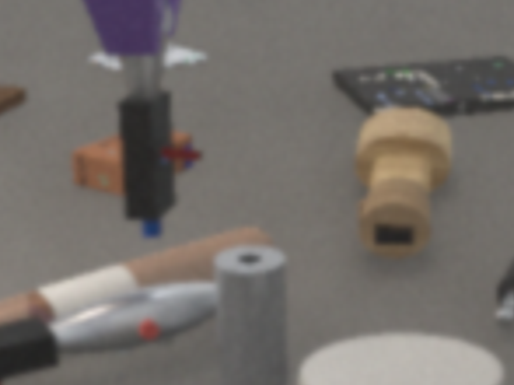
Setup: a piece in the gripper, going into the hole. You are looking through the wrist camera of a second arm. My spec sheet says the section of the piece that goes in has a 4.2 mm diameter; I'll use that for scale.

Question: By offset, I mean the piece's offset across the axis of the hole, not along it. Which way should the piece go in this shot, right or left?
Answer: It should go right.
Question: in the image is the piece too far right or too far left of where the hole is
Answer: too far left
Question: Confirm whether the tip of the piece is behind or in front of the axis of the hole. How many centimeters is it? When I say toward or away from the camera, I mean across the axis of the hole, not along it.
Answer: Behind, 1.55 cm
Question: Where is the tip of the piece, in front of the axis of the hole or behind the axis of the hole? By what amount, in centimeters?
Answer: Behind, 1.55 cm
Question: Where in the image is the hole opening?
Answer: x=249, y=259
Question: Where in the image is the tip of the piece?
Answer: x=152, y=234
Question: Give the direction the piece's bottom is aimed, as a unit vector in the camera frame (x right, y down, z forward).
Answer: [0.00, 0.94, 0.33]
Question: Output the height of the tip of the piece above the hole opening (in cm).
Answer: 0.01 cm
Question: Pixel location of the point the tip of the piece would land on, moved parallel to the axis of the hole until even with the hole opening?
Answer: x=152, y=235
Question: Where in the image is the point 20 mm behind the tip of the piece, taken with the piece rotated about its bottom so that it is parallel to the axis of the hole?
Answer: x=146, y=140
